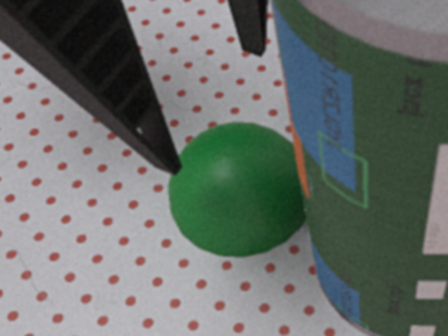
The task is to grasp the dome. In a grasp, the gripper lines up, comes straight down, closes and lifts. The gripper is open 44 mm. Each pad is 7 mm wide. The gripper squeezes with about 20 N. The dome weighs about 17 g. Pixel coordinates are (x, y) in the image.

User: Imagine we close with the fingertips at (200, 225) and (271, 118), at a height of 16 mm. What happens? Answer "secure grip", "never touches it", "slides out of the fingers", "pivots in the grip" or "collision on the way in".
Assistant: slides out of the fingers
